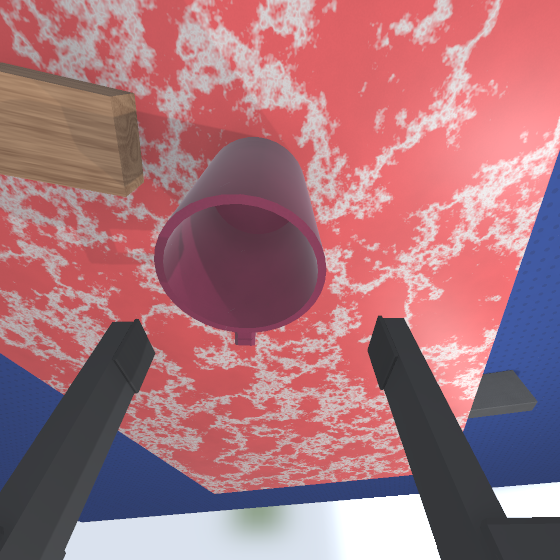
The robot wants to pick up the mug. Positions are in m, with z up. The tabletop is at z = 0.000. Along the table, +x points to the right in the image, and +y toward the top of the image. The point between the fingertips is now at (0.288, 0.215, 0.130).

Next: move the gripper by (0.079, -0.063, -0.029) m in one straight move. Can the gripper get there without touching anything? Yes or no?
Yes

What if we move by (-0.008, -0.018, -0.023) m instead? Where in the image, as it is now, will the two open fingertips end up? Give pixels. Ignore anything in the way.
(162, 323) and (331, 321)

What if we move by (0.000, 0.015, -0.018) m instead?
(153, 269) and (367, 266)

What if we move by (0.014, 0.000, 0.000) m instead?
(188, 336) and (412, 333)

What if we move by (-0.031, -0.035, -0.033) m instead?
(133, 332) and (281, 330)
